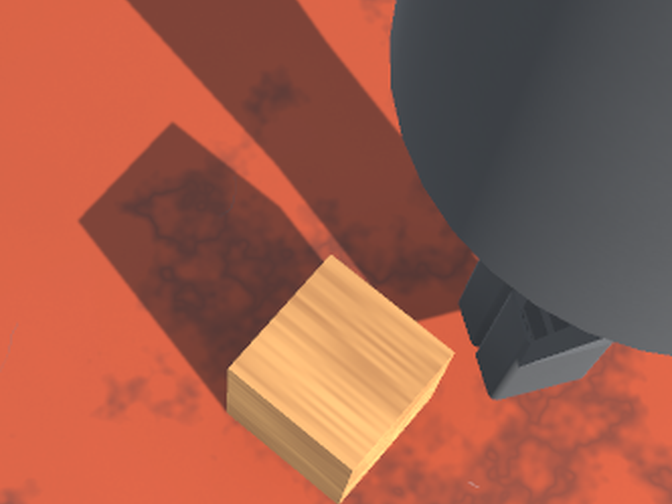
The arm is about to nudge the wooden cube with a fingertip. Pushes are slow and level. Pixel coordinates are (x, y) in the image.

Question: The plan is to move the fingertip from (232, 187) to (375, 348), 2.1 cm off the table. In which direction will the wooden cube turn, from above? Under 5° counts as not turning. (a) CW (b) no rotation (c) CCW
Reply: a
